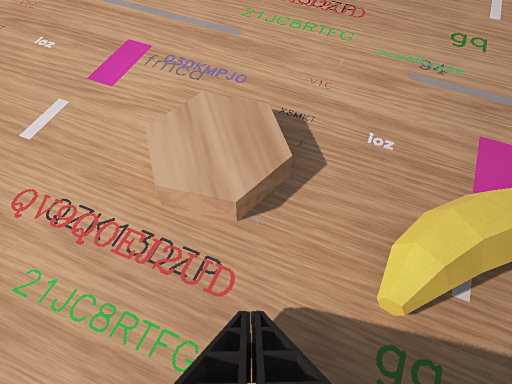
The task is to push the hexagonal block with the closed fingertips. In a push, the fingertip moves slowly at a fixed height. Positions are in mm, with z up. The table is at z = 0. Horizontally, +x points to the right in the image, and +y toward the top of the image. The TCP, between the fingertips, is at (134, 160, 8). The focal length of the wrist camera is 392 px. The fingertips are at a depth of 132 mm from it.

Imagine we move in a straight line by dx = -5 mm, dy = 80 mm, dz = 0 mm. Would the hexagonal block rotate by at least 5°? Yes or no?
Yes
